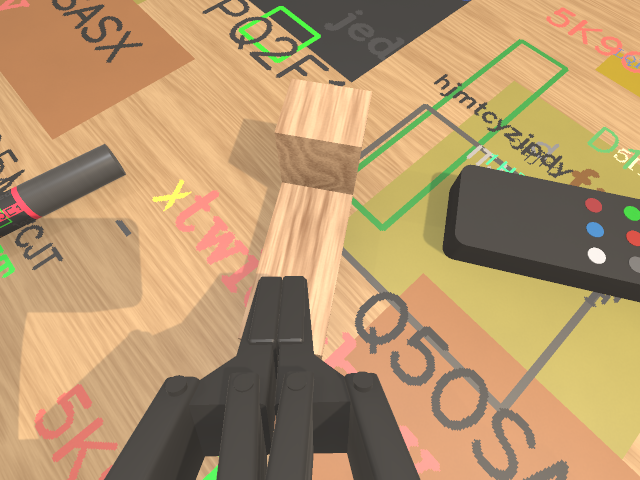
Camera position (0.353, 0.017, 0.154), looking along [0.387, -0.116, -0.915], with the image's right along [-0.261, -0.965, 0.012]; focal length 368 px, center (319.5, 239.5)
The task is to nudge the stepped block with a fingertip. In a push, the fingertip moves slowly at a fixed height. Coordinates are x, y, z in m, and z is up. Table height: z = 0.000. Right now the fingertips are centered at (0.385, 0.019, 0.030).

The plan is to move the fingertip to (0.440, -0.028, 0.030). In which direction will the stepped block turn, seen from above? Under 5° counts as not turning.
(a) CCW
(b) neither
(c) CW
a

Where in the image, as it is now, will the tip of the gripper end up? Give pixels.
(366, 148)
